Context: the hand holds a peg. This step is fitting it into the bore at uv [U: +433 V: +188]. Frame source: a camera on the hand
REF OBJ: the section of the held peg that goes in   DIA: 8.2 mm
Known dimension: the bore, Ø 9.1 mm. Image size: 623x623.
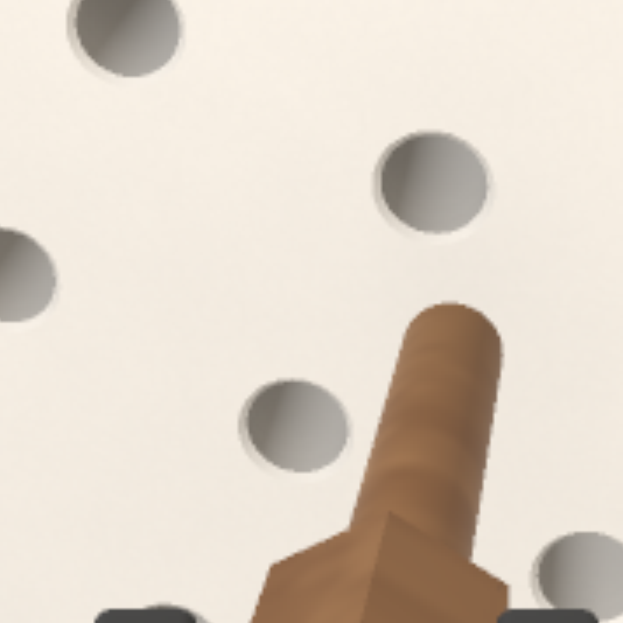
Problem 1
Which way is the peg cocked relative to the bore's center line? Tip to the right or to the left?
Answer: Right

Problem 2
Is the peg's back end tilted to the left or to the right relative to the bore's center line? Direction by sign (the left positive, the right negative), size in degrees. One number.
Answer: 2

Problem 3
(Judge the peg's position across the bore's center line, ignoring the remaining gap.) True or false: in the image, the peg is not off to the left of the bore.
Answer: True

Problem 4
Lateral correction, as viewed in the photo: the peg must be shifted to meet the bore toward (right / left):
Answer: Left

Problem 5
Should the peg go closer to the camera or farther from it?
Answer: Closer

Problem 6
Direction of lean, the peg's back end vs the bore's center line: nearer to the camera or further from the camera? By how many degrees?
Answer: Nearer, 6°

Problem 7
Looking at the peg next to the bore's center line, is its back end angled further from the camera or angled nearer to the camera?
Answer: Nearer

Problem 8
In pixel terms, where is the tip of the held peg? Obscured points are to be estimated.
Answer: [452, 350]

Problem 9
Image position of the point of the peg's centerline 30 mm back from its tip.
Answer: [408, 549]

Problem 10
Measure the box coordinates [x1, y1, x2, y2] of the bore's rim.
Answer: [379, 138, 486, 236]

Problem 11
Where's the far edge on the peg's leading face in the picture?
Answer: [444, 397]

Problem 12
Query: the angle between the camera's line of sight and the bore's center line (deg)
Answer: 26°

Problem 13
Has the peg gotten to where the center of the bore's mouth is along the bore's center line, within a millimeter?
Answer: No

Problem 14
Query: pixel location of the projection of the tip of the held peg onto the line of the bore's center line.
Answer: [423, 234]

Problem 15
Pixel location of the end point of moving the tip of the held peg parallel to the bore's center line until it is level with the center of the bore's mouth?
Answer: [460, 299]
